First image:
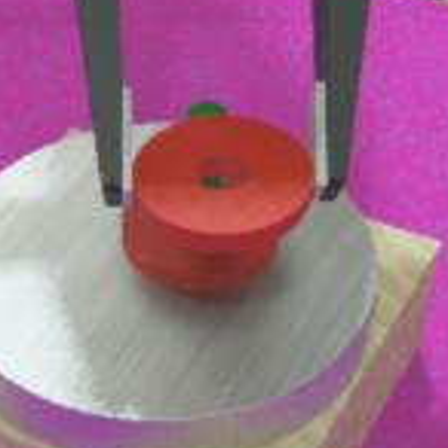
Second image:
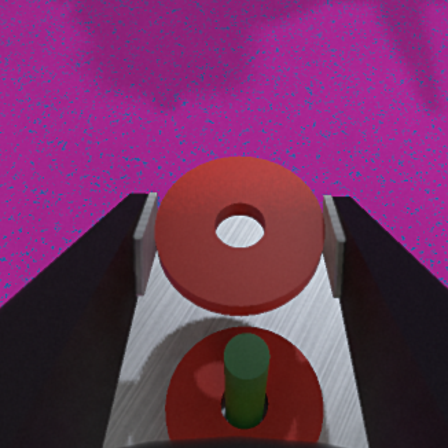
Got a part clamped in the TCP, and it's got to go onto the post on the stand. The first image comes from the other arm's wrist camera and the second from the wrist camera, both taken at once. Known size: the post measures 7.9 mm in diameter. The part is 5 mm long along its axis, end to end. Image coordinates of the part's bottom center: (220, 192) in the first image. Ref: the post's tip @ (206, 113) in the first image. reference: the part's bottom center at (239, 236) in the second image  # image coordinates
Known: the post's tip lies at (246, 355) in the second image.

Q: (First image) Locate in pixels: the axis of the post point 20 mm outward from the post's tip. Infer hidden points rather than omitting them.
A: (211, 22)
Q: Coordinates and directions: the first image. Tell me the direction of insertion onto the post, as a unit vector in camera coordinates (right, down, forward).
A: [0.09, 0.61, 0.79]
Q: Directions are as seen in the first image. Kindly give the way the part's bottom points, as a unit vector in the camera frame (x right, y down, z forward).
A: [0.09, 0.61, 0.79]
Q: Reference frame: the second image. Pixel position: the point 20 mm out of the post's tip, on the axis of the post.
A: (249, 306)
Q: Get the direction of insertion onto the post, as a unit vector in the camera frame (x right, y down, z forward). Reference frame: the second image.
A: [-0.02, 0.65, 0.76]
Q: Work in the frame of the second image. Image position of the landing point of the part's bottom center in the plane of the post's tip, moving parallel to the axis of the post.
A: (239, 237)
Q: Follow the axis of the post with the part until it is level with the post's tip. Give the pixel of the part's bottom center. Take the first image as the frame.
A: (220, 192)
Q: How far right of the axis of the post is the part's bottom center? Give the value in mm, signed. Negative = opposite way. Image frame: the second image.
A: -1.9
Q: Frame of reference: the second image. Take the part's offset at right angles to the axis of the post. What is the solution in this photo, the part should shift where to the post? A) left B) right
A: B
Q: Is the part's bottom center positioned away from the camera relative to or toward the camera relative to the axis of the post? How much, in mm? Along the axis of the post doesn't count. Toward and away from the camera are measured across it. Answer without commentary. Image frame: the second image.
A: 22.9 mm away
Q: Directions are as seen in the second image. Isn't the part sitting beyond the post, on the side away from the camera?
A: Yes
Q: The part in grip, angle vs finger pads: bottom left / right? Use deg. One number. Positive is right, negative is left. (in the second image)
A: 0
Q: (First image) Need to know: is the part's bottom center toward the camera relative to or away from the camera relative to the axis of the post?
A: toward
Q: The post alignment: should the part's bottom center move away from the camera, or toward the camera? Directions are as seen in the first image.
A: away
